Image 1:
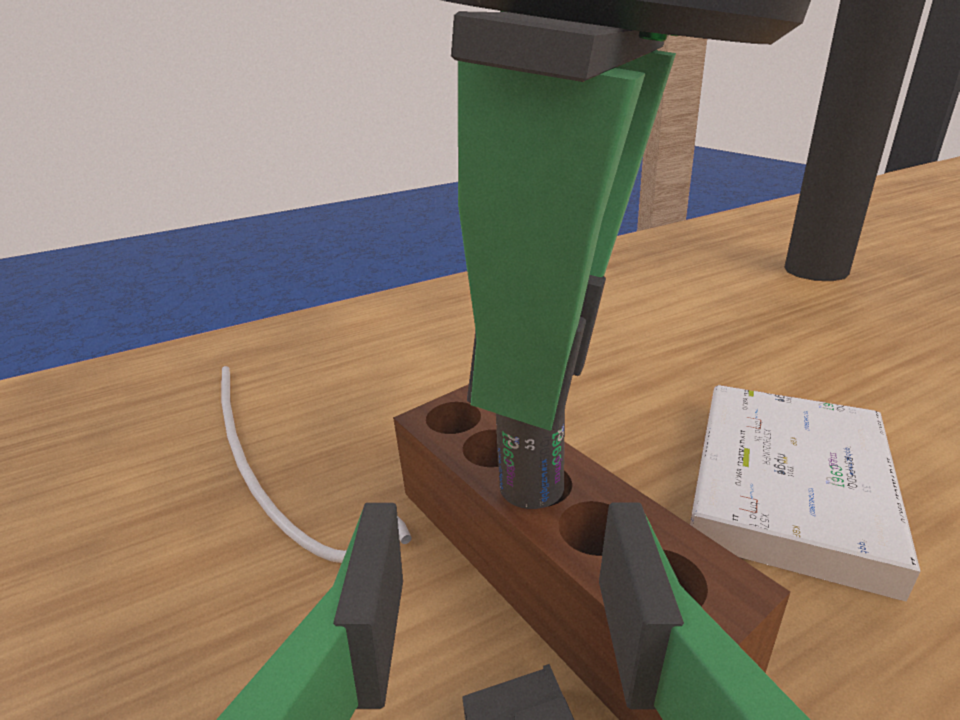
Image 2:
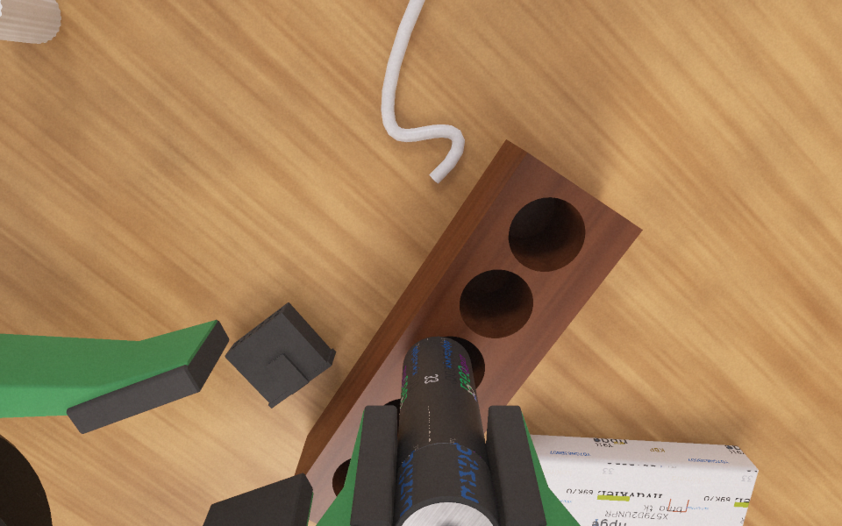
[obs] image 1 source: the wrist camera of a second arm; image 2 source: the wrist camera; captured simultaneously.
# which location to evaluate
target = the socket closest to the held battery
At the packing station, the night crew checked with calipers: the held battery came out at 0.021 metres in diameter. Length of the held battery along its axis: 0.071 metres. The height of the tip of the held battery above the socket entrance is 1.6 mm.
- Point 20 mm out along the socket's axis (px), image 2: (453, 403)
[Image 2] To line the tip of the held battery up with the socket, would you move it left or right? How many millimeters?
Right, 3.8 mm
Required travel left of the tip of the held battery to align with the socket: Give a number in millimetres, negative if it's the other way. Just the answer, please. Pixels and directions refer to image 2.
-3.8
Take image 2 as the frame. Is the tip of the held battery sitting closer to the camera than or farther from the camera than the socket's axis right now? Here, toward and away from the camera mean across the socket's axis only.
Closer
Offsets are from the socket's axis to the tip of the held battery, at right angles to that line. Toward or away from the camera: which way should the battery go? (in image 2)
Away from the camera
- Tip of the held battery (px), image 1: (531, 486)
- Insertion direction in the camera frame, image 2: [0.00, -0.30, 0.95]
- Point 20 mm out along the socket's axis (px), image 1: (538, 435)
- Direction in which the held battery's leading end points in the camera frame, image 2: [0.00, -0.30, 0.95]
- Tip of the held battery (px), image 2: (437, 367)
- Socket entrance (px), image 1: (539, 483)
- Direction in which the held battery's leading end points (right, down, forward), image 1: [0.06, 0.87, 0.49]
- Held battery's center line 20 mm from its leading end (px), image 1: (530, 438)
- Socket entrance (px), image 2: (449, 368)
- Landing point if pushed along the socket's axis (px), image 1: (531, 490)
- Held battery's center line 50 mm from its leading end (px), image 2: (443, 474)
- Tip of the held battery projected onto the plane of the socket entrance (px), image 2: (436, 364)
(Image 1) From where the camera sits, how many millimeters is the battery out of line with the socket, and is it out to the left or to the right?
2.5 mm, to the left
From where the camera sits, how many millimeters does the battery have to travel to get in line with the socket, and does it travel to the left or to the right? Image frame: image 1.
2.5 mm, to the right
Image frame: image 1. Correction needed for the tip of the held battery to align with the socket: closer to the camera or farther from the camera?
Farther
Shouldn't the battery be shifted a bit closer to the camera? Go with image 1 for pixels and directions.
No
